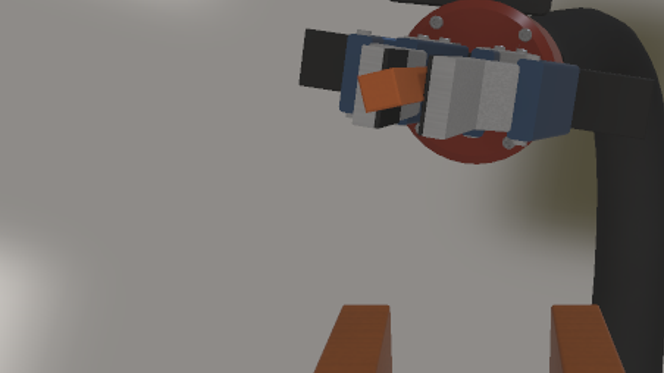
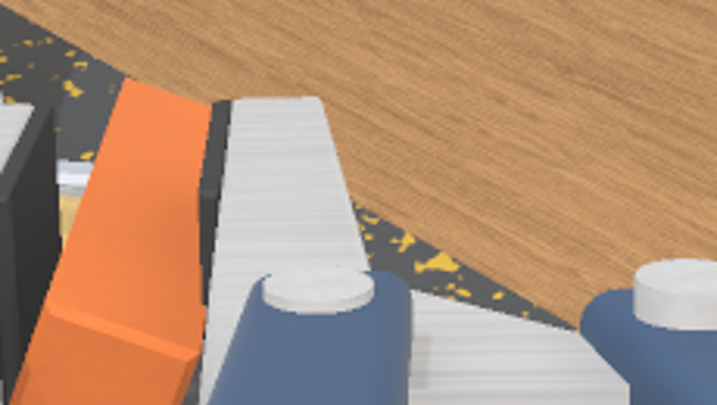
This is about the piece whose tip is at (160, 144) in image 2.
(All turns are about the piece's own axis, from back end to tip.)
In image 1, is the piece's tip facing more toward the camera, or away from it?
toward
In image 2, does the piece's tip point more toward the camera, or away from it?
away
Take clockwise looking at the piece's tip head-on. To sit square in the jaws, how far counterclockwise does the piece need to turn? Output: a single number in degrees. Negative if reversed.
-21
